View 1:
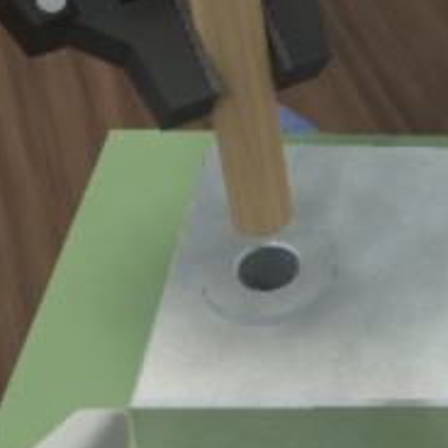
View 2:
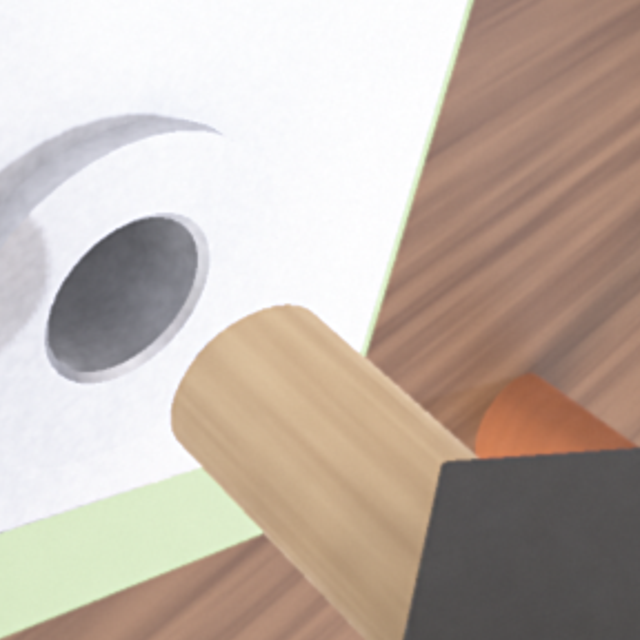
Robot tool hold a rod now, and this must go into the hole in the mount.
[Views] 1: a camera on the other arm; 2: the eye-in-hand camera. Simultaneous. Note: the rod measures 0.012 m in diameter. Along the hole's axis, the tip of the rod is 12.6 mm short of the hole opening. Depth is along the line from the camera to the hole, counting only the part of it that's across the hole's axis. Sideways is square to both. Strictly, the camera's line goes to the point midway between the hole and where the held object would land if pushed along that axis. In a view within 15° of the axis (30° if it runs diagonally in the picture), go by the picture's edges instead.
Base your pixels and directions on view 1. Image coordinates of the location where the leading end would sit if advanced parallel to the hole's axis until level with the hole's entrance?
(267, 265)

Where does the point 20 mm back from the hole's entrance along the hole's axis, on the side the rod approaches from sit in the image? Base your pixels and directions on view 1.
(261, 194)

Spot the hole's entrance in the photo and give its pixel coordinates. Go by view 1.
(268, 265)

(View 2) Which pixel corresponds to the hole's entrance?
(131, 297)

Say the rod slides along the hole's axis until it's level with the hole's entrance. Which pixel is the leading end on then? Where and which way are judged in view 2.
(130, 299)

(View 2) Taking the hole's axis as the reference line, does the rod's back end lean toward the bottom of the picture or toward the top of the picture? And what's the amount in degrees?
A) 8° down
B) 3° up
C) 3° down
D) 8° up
A

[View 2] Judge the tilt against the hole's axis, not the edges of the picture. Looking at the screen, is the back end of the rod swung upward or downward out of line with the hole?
downward

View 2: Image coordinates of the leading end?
(243, 371)

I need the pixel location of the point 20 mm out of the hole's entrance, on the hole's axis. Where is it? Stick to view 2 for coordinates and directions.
(316, 416)

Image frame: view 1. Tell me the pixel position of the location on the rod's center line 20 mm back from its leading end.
(249, 137)

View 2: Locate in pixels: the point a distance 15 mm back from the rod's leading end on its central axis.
(368, 491)

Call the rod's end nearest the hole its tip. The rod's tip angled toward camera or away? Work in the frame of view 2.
away

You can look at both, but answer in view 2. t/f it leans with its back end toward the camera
true

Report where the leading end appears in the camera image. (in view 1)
(263, 221)
